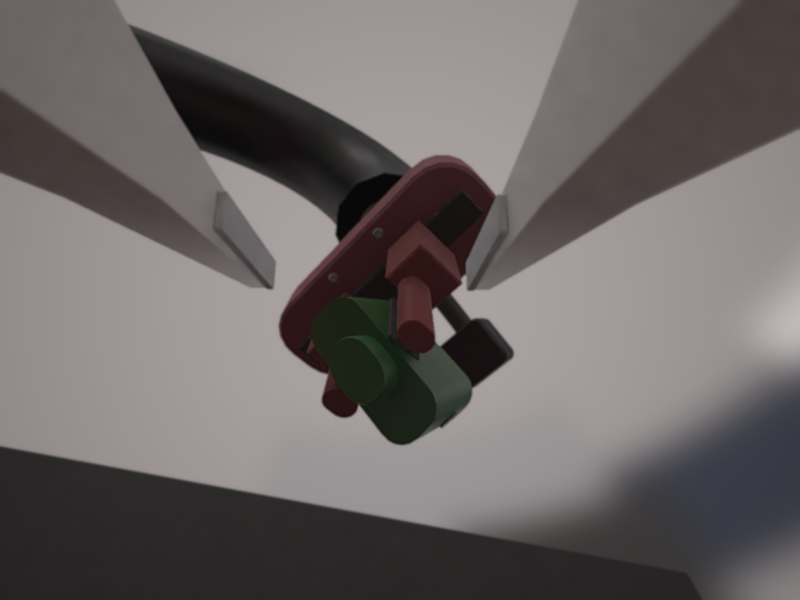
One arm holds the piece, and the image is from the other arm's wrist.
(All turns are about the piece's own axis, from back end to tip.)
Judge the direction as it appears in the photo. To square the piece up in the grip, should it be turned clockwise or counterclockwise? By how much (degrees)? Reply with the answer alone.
6° clockwise
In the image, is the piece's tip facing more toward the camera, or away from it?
toward
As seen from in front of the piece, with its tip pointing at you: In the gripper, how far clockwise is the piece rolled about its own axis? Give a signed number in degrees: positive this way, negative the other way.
-6
